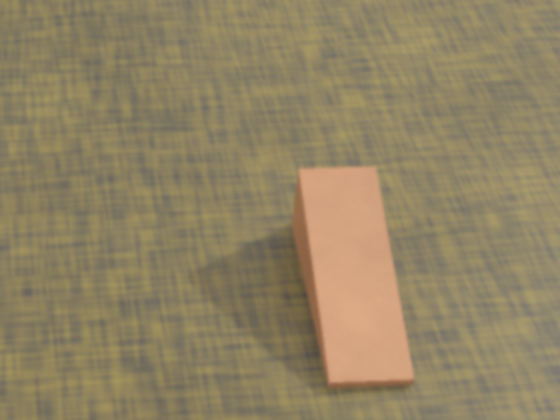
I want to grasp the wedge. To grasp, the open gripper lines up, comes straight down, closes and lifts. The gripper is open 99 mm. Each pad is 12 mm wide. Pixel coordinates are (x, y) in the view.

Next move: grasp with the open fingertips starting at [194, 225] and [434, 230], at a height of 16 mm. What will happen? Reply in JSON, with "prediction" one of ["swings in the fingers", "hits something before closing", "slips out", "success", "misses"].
{"prediction": "success"}
